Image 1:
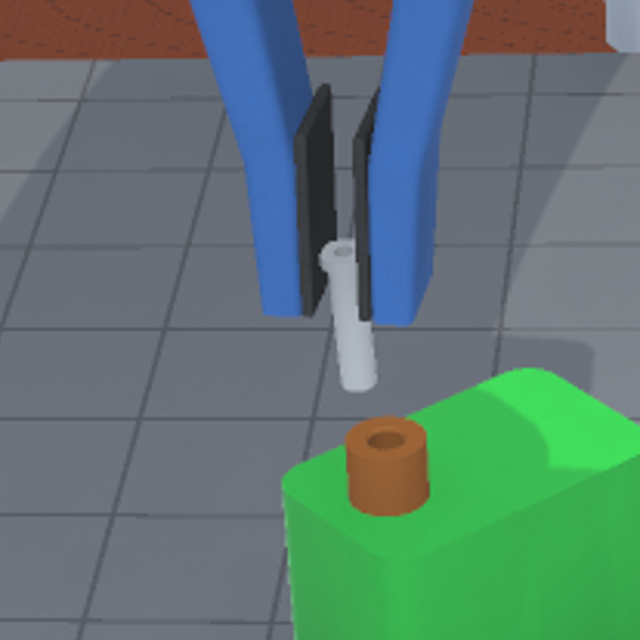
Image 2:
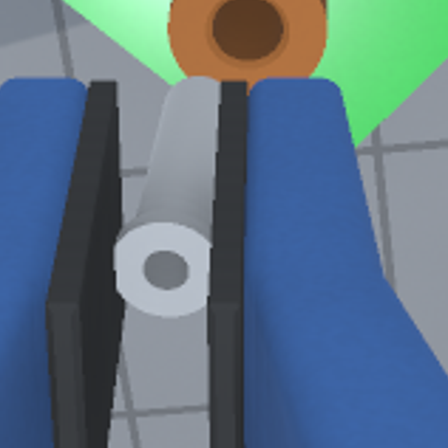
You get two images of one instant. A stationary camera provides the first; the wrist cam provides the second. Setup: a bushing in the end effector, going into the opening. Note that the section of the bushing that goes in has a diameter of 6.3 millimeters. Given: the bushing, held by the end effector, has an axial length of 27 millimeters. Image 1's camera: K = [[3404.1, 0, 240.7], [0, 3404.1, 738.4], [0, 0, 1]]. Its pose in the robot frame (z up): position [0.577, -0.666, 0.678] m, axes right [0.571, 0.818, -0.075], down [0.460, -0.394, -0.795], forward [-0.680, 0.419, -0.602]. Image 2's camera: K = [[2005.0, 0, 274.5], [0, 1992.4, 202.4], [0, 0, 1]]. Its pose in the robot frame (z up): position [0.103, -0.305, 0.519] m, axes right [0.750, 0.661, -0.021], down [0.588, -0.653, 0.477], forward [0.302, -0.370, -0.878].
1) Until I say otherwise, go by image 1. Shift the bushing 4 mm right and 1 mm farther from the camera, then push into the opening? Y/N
No. Swing the bushing's rear end 3° right, pivoting on its tip. Then make that move, and push it straight in.
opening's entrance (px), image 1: [385, 438]
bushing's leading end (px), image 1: [359, 382]
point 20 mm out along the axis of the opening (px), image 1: [380, 342]
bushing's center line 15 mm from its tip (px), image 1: [350, 310]
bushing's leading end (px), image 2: [200, 108]
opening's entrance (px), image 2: [247, 31]
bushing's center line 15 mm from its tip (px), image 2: [182, 193]
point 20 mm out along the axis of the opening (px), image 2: [239, 126]
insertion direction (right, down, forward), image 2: [0.02, -0.48, 0.88]
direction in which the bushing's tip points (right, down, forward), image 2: [0.06, -0.50, 0.86]
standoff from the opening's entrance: 13 mm
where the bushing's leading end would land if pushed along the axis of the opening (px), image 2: [207, 49]
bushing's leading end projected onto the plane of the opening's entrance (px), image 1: [363, 442]
